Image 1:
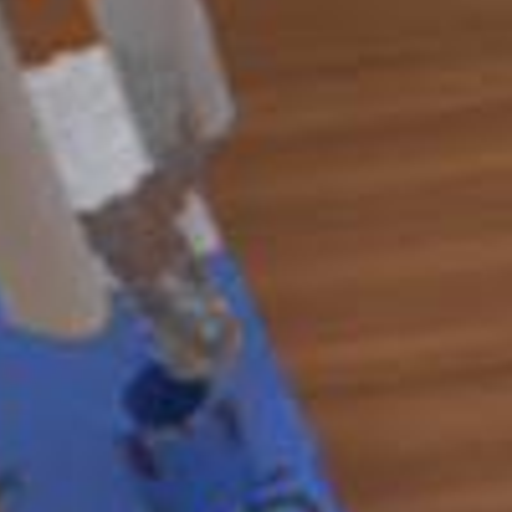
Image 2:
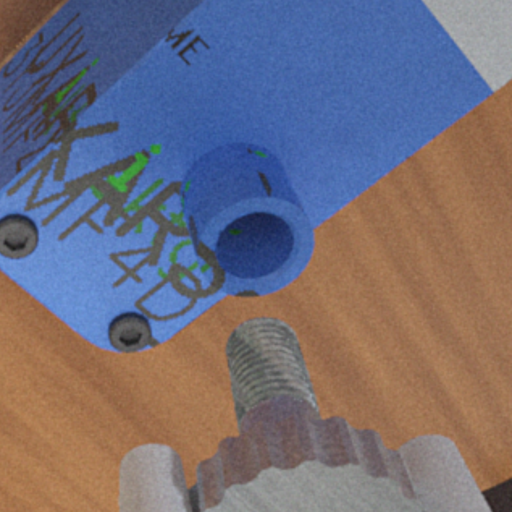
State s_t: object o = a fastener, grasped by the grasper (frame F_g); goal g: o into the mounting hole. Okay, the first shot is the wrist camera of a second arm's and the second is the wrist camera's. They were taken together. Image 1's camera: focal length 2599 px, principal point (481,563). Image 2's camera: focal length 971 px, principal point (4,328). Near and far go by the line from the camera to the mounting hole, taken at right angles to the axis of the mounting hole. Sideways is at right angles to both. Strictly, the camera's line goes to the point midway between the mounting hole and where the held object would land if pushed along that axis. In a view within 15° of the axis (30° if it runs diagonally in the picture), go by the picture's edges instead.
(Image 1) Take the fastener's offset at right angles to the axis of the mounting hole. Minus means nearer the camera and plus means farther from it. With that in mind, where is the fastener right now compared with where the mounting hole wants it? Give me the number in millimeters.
-5 mm
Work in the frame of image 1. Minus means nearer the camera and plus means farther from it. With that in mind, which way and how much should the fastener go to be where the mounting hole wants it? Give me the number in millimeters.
+5 mm
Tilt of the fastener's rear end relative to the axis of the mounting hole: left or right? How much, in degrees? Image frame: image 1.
7° left
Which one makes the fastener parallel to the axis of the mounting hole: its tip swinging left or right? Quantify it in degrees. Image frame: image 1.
7° left
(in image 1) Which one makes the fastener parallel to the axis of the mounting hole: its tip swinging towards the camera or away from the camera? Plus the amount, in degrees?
1° towards
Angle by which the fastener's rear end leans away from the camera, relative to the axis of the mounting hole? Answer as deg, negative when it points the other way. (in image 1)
-1
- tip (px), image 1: (201,347)
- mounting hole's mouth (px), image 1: (164,389)
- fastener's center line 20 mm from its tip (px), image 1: (126,215)
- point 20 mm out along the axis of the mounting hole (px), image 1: (113,253)
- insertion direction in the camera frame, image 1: [0.14, 0.58, 0.80]
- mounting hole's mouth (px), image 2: (255,248)
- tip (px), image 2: (261,346)
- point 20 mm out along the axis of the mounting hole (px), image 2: (297,357)
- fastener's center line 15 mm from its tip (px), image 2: (280,430)
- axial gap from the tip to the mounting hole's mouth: 9 mm
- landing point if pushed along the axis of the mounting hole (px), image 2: (245,299)
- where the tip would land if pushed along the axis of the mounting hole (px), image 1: (222,408)
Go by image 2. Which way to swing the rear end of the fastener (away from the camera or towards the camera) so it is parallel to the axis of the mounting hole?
away
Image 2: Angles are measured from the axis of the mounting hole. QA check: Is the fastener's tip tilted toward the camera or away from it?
The tip is tilted 6° away from the camera.
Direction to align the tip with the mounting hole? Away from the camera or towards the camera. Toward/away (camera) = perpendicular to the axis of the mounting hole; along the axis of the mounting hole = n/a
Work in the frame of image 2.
towards
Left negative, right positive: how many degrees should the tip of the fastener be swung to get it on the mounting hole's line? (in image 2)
-3°
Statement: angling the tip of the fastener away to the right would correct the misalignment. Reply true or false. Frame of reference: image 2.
false
